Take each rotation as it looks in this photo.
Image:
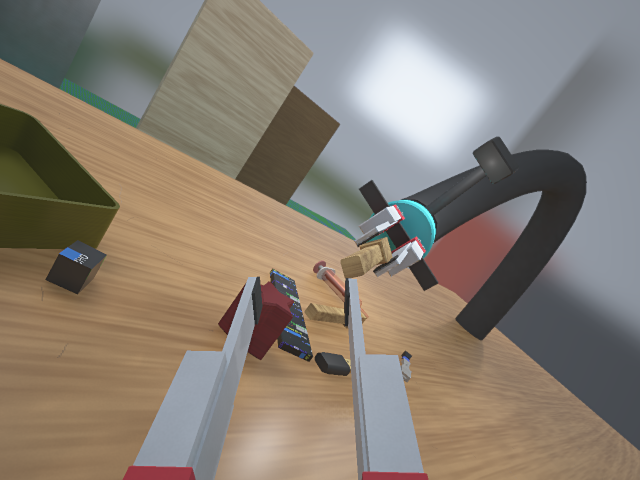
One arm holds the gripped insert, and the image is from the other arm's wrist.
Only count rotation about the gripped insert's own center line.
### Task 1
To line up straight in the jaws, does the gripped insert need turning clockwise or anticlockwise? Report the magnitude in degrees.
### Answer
Anticlockwise, 17°
